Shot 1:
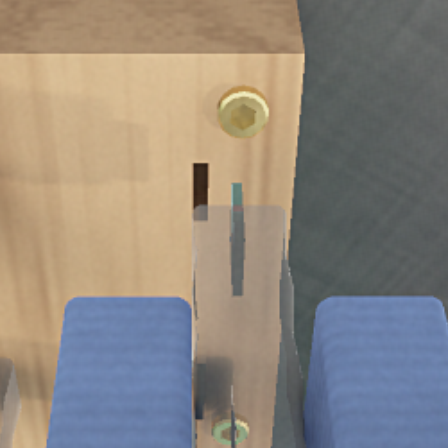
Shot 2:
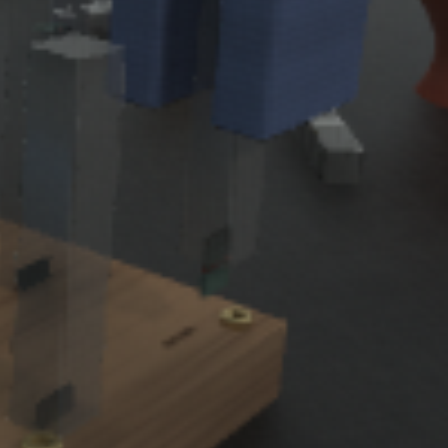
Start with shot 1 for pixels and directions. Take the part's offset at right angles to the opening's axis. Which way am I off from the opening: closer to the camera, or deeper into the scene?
Closer to the camera.
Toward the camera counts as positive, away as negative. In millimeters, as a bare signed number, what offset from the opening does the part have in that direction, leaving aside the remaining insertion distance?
2.8
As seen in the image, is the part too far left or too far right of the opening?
Too far right
